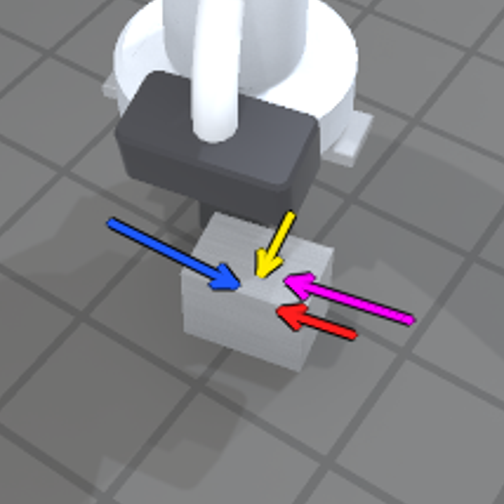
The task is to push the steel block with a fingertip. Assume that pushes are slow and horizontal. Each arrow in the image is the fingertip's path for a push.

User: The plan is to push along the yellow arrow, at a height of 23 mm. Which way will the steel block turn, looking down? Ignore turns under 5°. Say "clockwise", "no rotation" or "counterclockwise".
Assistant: no rotation
